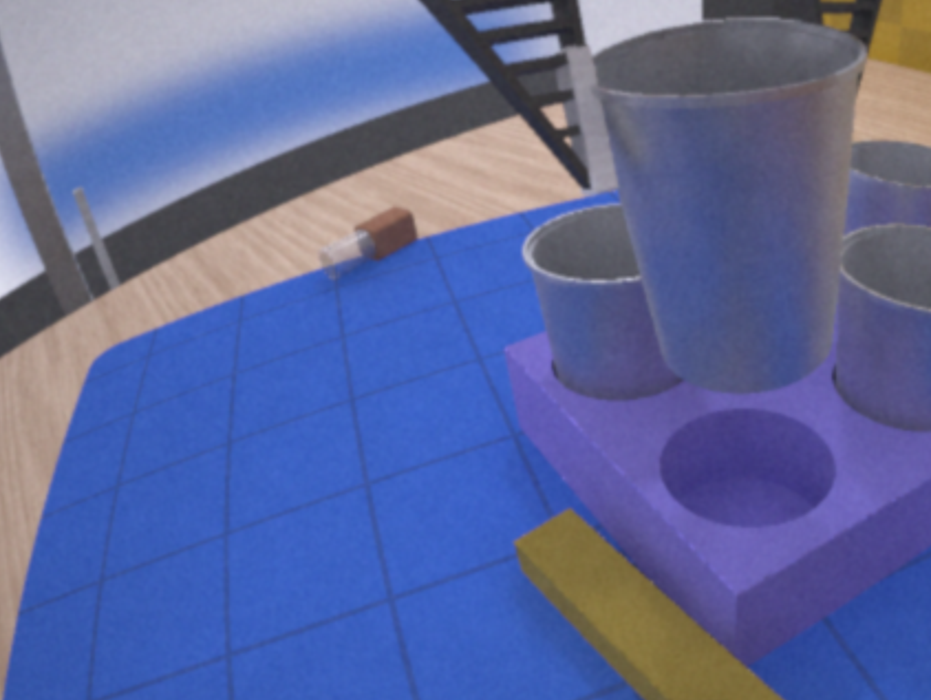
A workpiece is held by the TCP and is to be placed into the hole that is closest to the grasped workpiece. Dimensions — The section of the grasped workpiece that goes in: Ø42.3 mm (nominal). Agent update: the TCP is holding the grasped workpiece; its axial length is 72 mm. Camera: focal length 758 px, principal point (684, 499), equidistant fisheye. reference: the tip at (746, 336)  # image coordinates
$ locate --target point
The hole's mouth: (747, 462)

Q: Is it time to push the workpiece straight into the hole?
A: Not yet. Tilt the workpiece's top 4.8° right and 4.9° away from the camera, pivoting on its tip. Then guide it straight in.
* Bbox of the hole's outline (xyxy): [659, 408, 835, 527]
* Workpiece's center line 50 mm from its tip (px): (730, 148)
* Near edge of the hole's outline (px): (745, 527)
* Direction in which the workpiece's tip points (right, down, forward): [0.11, 0.65, 0.75]
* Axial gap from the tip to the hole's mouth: 39.6 mm
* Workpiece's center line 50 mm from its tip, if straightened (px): (750, 141)
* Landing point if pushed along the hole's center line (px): (742, 457)
